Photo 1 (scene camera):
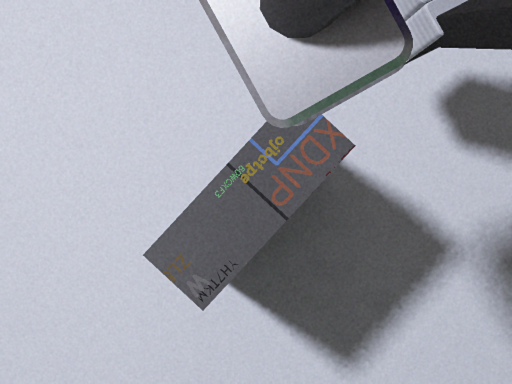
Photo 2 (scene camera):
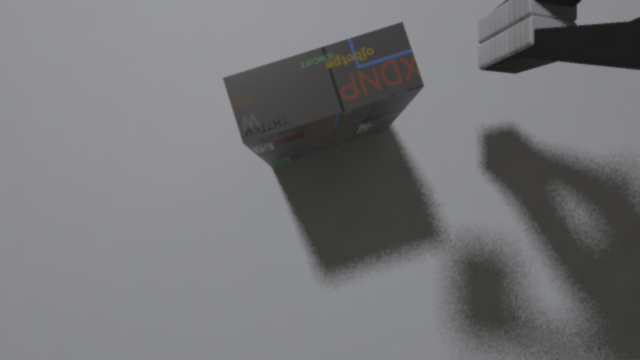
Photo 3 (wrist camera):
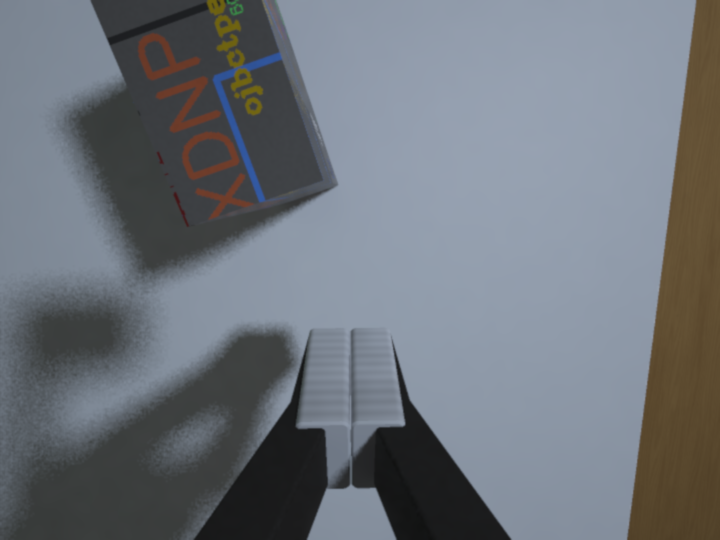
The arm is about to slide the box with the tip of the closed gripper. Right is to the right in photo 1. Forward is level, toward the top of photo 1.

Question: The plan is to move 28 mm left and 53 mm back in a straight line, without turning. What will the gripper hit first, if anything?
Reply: The box
